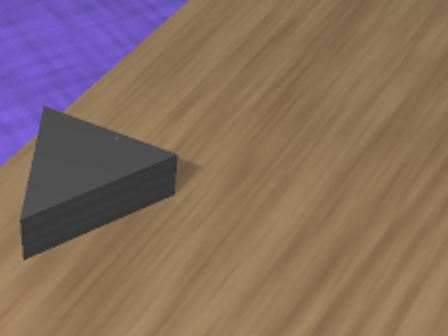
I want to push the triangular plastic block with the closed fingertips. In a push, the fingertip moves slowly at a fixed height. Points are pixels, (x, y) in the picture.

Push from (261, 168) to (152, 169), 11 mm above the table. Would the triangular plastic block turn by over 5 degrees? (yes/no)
no
